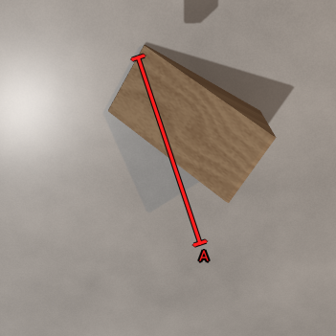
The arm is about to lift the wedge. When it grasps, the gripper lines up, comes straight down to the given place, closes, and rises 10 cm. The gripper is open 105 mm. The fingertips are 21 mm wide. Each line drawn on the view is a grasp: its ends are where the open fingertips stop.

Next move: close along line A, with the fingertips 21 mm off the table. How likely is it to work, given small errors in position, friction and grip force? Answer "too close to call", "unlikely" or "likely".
unlikely
